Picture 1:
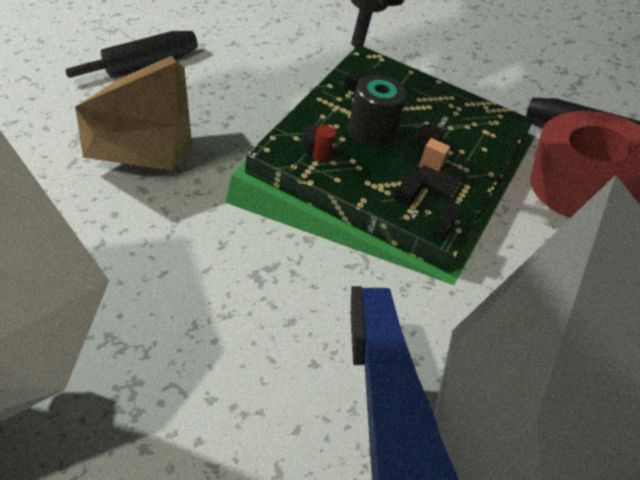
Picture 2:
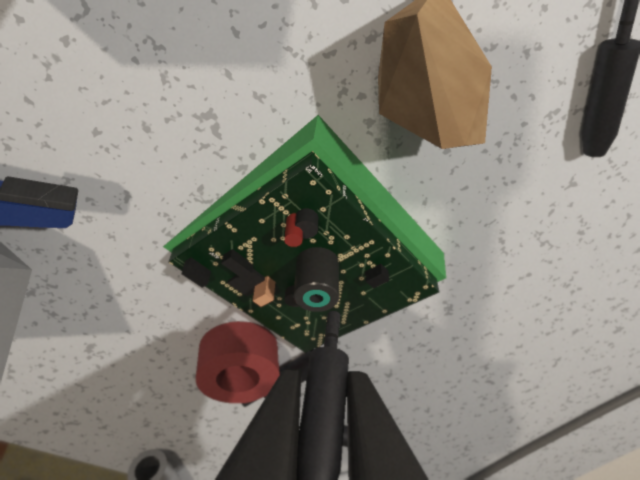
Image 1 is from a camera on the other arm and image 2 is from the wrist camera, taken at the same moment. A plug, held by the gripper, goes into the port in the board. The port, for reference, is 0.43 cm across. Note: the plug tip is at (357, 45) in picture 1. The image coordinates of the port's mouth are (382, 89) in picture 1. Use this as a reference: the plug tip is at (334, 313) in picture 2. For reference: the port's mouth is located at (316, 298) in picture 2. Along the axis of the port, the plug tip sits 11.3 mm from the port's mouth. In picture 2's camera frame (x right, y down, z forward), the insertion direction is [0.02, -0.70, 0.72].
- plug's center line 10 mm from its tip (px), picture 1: (365, 13)
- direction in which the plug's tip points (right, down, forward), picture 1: [-0.17, 0.59, 0.79]
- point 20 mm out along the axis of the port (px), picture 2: (314, 356)
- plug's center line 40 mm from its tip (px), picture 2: (317, 464)
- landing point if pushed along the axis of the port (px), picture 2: (333, 282)
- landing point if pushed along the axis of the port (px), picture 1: (349, 80)

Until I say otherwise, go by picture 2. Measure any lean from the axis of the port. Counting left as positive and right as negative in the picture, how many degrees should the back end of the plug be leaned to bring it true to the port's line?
-5°

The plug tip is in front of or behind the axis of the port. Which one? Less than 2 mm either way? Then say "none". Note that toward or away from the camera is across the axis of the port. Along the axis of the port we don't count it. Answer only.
in front

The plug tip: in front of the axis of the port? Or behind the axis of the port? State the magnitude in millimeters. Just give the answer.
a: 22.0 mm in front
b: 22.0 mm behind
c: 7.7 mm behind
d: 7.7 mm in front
d
